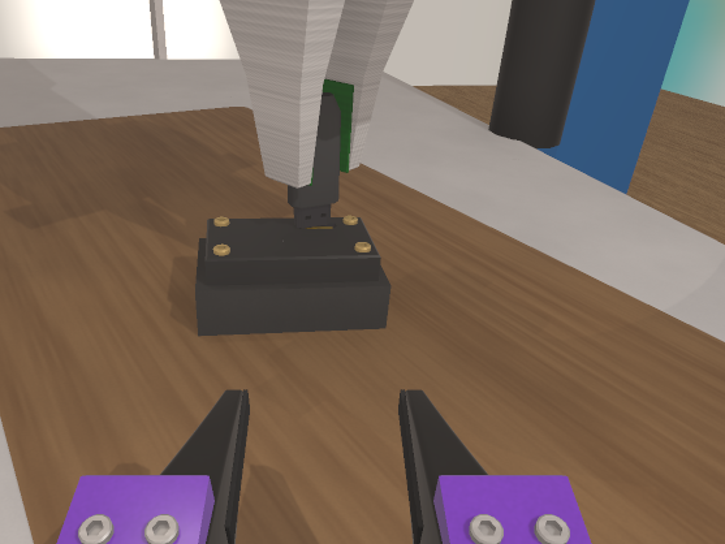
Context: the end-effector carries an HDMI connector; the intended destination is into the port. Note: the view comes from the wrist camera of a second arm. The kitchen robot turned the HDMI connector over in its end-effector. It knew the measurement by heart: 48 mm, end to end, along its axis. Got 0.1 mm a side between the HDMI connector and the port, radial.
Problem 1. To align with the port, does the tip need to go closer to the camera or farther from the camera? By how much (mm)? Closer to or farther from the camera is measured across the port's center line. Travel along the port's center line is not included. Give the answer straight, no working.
0 mm

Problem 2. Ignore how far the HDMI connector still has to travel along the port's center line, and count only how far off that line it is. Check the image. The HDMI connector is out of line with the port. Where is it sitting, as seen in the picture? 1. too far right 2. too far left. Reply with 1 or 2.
2

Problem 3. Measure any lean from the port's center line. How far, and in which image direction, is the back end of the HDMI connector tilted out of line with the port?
2° to the left

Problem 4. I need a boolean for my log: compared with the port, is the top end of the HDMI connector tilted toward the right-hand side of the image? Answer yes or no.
no

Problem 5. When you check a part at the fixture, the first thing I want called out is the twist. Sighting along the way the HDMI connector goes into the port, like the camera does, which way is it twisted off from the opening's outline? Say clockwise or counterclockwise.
counterclockwise

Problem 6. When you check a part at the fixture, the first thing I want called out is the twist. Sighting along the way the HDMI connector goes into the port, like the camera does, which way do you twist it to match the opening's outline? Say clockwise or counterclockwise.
clockwise
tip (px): x=313, y=224
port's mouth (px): x=318, y=226
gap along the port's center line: 0 mm
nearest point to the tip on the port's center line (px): x=318, y=225
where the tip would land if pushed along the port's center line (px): x=313, y=225
